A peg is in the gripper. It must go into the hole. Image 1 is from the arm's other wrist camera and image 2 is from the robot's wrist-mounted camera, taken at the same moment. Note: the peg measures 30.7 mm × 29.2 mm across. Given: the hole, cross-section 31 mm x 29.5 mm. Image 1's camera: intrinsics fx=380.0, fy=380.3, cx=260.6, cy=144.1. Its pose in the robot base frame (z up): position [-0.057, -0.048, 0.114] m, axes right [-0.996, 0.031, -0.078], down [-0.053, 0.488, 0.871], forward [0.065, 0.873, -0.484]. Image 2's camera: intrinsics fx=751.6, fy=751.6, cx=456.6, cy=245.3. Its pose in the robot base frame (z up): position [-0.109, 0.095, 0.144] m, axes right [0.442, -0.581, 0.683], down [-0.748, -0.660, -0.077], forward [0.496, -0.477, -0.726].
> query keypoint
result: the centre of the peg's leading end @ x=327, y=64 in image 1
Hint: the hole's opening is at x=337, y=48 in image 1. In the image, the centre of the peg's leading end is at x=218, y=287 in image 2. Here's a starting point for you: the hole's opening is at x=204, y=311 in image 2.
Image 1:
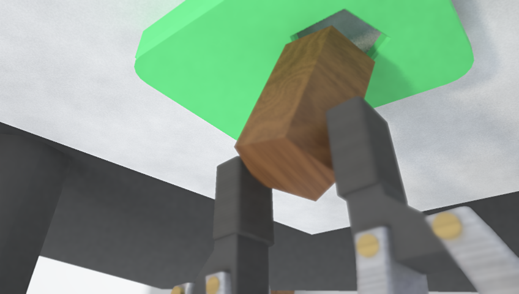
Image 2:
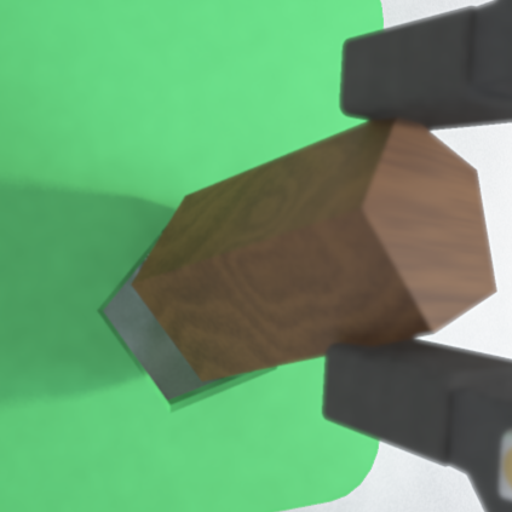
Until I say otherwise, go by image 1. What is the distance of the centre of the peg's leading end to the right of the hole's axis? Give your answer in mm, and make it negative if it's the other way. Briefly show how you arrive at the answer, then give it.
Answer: Leading end at x=327, y=64, hole at x=337, y=48
Gap along the axis ≈ 4.9 mm
Pushed straight in, it lands at x=327, y=53
Its miss has a component of 10.2 px left
Scale that way ≈ 2.93 px/mm
Offset = 10.2 / 2.93 = 3.5 mm
=> -3.5
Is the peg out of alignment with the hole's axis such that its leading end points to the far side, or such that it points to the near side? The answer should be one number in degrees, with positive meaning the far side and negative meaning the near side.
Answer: +7
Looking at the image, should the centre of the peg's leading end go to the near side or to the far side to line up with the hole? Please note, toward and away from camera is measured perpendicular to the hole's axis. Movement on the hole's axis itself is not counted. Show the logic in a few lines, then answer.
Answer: Image 1: leading end at x=327, y=64, hole at x=337, y=48
Image 2: leading end at x=218, y=287, hole at x=204, y=311
Let g be the gap along the axis, d the offset away from image 1's camera, and s the offset to the right in image 1
s ≈ -3.5 mm
In image 1 it looks 4.9 mm out along the axis: 0.73 g + 0.68 d + 0.01 s = 4.9
In image 2 it looks 2.1 mm out along the axis: 0.42 g - 0.78 d - 0.47 s = 2.1
Solving: g = 4.9 mm, d = 2.0 mm
=> near side
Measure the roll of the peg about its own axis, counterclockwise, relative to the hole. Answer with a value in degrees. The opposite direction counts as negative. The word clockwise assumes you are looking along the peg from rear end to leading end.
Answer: +2
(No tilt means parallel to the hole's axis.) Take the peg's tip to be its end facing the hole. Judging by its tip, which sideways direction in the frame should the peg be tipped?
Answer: Left
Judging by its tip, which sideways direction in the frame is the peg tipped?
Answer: Right
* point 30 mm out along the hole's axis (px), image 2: x=297, y=308
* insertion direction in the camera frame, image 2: [-0.68, 0.08, 0.73]
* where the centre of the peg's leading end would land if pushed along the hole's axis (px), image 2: x=205, y=288
